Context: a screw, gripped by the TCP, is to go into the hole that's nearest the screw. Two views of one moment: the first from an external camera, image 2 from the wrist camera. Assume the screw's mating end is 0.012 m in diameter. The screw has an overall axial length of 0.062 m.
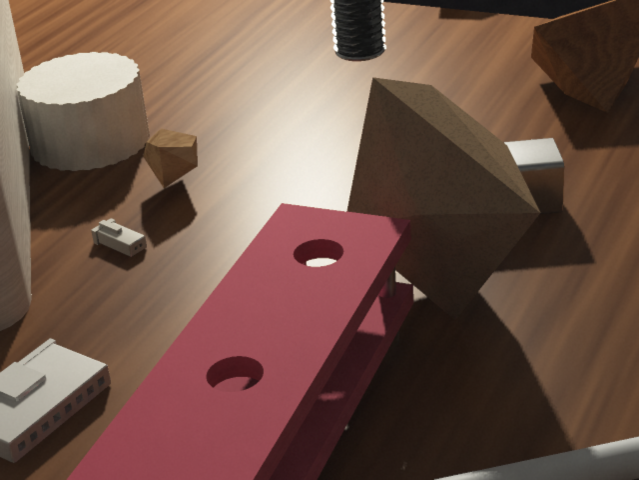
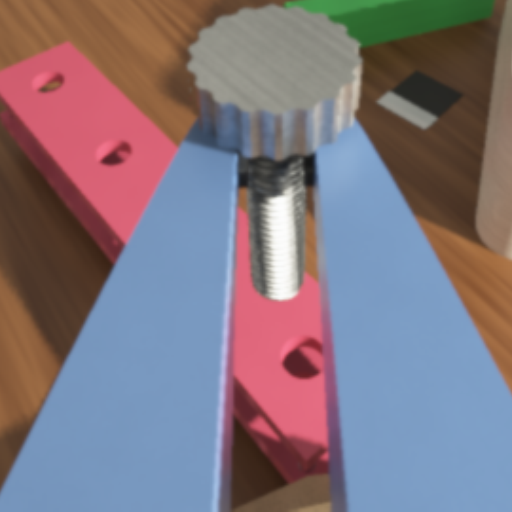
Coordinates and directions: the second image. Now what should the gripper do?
Shift the screw 7 mm right and 12 mm away from the camera. Then guide it straight in.
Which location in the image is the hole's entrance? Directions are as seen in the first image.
[318, 252]
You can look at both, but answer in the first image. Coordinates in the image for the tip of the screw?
[360, 51]
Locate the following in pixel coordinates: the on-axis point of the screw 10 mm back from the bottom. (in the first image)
[357, 10]
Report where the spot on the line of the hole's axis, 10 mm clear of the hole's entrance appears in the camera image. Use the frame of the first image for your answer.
[315, 218]
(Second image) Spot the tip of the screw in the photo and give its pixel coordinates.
[277, 278]
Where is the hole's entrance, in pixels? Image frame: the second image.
[303, 357]
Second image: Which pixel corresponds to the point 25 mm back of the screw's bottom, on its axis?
[276, 203]
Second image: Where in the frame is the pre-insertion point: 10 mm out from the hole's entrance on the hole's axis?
[304, 337]
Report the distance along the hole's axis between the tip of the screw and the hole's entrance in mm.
54 mm
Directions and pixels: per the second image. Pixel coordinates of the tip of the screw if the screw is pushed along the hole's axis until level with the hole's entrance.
[279, 399]
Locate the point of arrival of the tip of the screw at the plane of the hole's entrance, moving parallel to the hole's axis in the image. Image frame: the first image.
[372, 249]
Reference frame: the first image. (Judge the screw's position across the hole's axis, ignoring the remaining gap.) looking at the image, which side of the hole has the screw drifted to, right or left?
right
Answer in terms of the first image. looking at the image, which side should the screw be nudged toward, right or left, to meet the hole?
left
